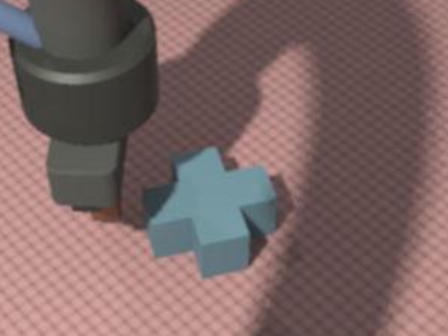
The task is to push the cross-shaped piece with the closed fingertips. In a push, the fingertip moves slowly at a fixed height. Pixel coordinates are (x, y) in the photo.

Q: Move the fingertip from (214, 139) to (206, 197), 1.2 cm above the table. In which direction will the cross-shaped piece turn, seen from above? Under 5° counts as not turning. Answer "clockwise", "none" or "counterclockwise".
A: none

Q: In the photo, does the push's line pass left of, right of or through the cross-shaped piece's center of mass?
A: Through it

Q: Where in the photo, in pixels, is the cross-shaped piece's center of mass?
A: (208, 211)

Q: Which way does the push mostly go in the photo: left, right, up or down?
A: down
